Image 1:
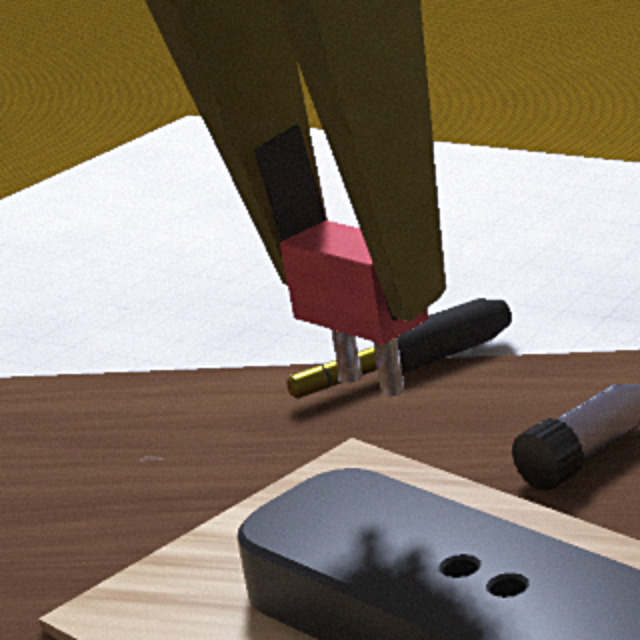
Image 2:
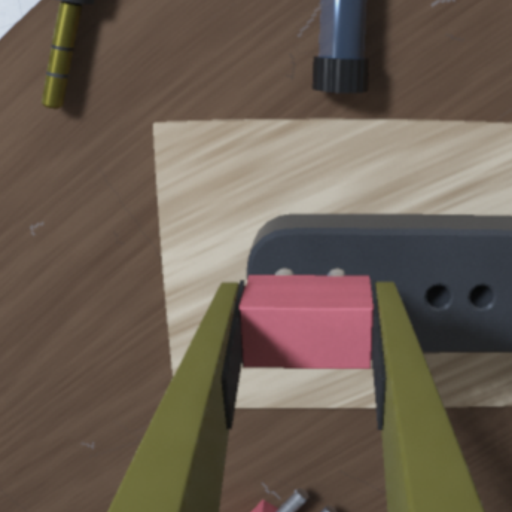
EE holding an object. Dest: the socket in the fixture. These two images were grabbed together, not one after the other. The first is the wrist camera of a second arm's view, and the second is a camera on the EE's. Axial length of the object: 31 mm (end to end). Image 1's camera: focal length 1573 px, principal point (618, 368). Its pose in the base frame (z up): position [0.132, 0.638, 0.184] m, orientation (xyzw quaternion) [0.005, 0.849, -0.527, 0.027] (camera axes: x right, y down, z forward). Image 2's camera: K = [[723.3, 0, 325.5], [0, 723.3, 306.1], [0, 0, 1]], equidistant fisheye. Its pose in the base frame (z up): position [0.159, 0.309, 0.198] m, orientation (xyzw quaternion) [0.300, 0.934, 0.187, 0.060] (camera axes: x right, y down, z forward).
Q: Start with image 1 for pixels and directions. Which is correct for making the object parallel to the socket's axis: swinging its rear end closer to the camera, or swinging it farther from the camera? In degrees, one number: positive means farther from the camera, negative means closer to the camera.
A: +1

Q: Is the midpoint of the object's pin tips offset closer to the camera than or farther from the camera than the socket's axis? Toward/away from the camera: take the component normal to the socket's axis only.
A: Farther

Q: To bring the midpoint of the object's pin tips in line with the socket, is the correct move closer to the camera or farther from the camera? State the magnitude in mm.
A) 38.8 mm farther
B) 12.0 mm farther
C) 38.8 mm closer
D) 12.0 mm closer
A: C
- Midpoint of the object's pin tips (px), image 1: (371, 384)
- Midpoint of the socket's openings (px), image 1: (483, 575)
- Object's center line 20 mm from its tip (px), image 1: (356, 294)
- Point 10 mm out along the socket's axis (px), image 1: (478, 530)
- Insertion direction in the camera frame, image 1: [0.05, 0.90, 0.44]
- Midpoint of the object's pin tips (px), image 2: (311, 278)
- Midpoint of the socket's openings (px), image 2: (460, 297)
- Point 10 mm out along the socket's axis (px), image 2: (467, 311)
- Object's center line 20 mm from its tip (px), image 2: (308, 314)
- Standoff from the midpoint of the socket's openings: 23.8 mm
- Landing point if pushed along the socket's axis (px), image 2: (312, 246)
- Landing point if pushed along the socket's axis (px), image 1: (385, 485)

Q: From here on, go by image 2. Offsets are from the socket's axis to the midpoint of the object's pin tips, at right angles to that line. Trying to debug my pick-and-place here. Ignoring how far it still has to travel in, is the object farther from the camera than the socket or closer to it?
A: Closer

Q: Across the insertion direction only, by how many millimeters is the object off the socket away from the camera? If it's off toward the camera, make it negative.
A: -23.7 mm
